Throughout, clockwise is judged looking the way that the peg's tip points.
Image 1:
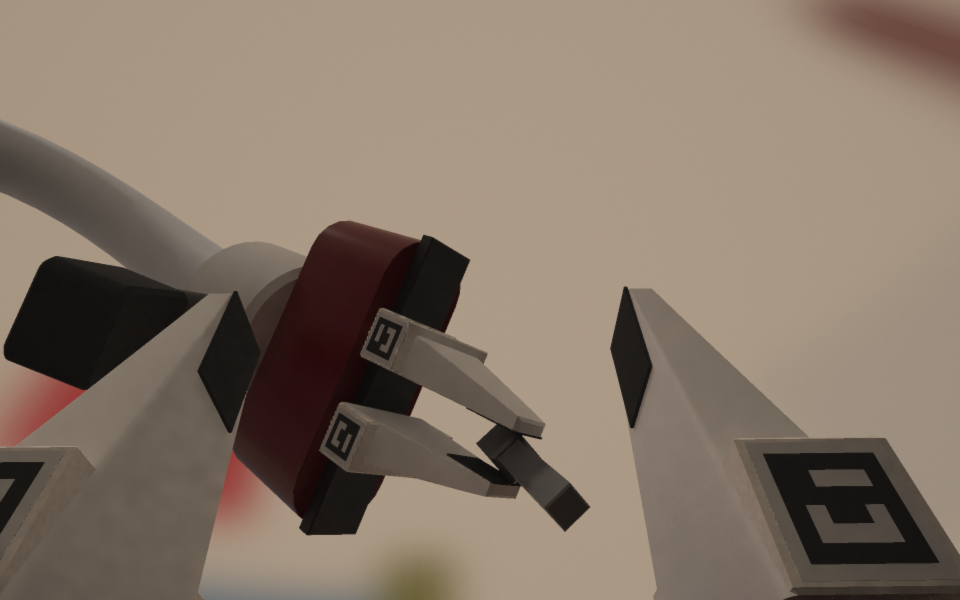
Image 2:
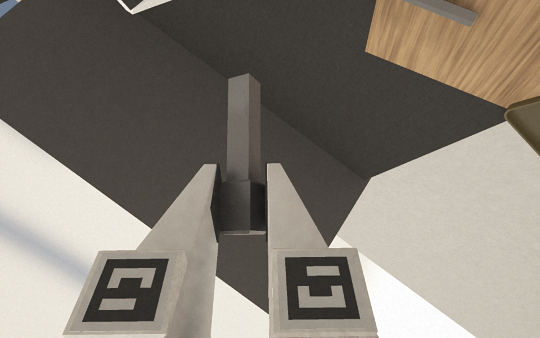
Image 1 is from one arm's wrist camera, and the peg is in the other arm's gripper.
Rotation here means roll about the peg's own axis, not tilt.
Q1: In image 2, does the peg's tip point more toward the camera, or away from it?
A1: away
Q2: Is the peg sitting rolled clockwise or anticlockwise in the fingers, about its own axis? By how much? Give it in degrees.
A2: anticlockwise, 27 degrees
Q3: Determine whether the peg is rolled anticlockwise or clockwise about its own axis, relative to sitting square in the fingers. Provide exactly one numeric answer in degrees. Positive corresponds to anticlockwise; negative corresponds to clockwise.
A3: +27
